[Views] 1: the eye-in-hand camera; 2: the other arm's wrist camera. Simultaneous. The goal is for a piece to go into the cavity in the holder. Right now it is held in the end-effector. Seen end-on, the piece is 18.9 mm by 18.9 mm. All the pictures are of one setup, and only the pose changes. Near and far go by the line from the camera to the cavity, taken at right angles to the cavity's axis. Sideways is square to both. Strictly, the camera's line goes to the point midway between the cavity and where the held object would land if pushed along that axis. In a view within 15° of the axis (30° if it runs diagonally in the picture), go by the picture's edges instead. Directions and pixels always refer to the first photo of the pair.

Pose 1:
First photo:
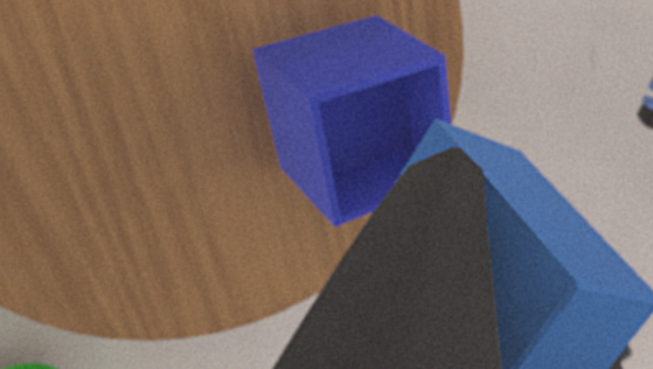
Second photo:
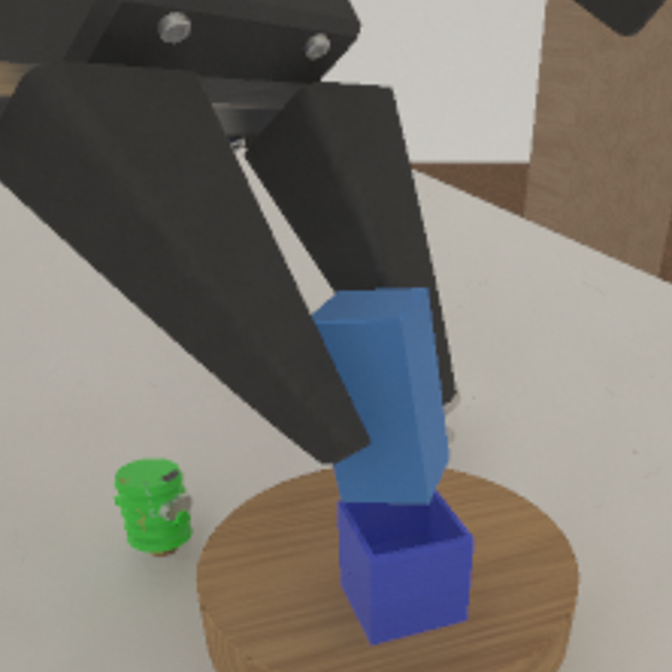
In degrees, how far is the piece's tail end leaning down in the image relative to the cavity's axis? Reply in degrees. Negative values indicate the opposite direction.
+9

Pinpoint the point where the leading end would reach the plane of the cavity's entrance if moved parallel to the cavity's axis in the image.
(408,150)

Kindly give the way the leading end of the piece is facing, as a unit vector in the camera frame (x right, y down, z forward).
[-0.50, -0.58, 0.64]

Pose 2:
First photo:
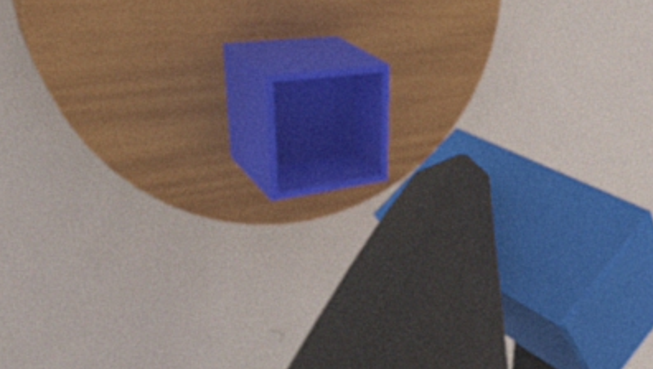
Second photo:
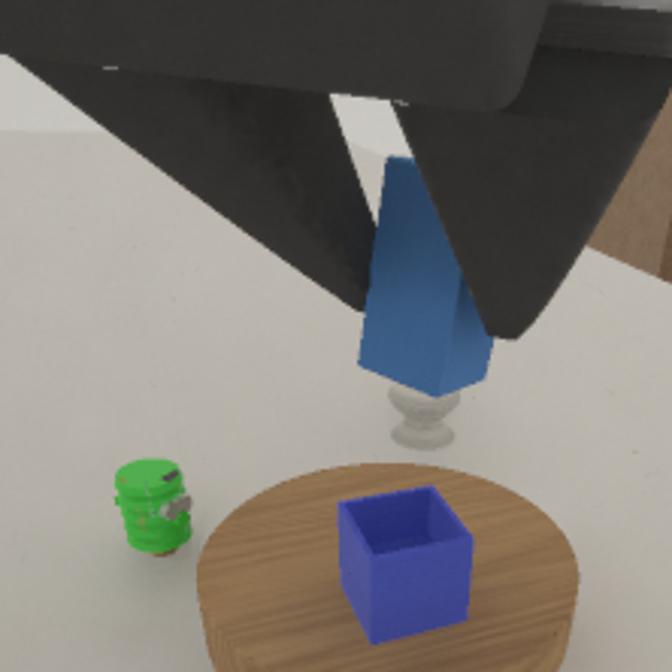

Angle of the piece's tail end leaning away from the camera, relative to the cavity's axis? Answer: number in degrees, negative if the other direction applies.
+7

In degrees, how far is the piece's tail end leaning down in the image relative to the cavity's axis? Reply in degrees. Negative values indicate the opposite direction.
-6

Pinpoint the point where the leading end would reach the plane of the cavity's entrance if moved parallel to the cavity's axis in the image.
(345,136)

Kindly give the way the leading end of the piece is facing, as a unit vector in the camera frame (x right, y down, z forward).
[-0.69, -0.34, 0.64]

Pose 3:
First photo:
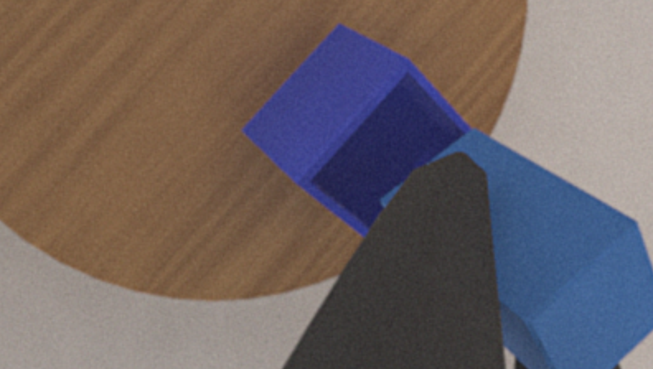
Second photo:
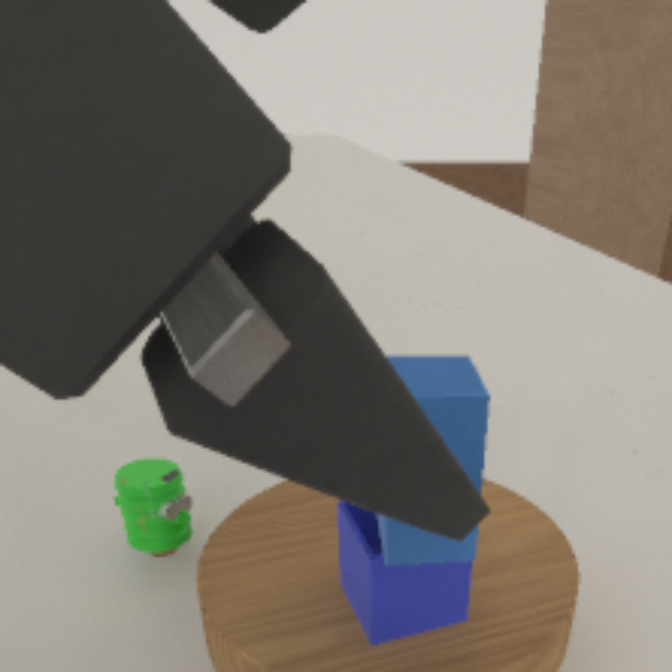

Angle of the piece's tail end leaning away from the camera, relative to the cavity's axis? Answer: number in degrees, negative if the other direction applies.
0

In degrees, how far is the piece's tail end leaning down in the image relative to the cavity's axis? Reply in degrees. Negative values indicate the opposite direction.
0

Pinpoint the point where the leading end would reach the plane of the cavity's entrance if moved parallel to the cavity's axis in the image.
(444,200)

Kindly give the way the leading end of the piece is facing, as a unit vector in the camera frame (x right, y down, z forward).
[-0.57, -0.38, 0.73]

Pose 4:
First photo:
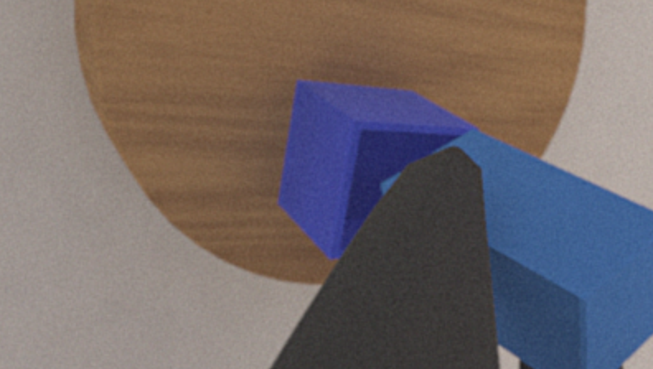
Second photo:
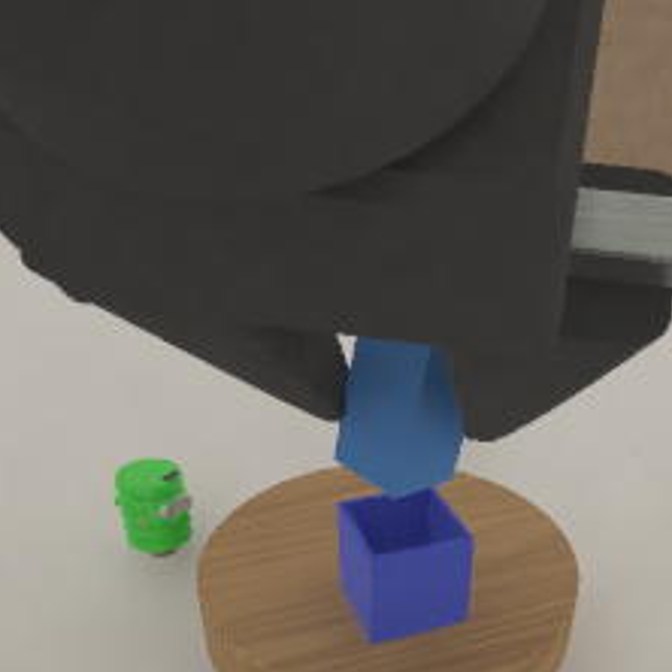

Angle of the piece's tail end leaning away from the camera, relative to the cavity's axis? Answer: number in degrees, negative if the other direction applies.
+10

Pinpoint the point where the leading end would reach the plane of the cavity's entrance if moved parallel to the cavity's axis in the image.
(400,177)

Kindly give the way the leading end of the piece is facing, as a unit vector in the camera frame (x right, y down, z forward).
[-0.72, -0.37, 0.59]
